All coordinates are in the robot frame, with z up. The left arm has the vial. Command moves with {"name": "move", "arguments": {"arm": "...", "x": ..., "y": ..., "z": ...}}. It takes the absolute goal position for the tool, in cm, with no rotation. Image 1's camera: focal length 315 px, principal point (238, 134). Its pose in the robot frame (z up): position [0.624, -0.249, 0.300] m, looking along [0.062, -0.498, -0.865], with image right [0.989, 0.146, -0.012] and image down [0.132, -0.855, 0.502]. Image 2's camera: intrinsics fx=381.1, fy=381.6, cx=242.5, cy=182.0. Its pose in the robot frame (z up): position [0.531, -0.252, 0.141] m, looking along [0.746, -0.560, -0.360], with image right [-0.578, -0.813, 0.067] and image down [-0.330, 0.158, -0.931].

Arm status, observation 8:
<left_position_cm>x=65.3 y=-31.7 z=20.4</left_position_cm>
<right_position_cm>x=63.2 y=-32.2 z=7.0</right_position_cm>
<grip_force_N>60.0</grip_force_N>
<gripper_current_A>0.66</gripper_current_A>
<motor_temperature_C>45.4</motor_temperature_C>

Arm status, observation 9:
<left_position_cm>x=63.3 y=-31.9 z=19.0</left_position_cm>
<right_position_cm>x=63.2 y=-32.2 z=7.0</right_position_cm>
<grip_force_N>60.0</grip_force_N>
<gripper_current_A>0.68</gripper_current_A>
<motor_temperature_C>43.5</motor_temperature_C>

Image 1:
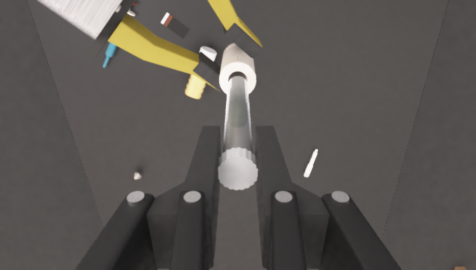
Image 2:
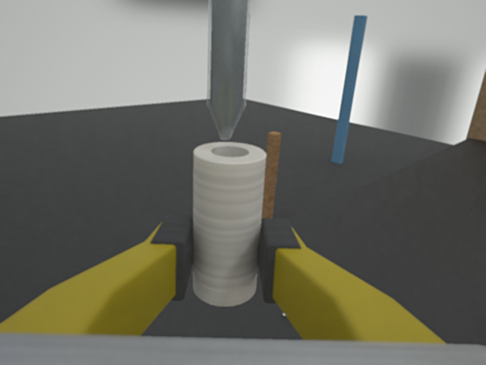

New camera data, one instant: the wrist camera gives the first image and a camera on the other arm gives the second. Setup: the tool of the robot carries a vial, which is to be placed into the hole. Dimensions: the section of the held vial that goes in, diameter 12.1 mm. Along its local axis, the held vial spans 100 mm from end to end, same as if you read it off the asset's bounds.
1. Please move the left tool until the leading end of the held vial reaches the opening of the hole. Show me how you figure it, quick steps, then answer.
Now at x=63.3 y=-31.9 z=19.0
Move by x=0.0 y=-0.2 z=-0.5
x: 63.3 + 0.0 = 63.3
y: -31.9 - 0.2 = -32.1
z: 19.0 - 0.5 = 18.5
Answer: {"name": "move", "arguments": {"arm": "left", "x": 63.3, "y": -32.1, "z": 18.5}}

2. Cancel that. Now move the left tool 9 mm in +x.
{"name": "move", "arguments": {"arm": "left", "x": 64.2, "y": -31.9, "z": 19.0}}

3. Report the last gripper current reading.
0.68 A

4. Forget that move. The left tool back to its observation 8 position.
{"name": "move", "arguments": {"arm": "left", "x": 65.3, "y": -31.7, "z": 20.4}}
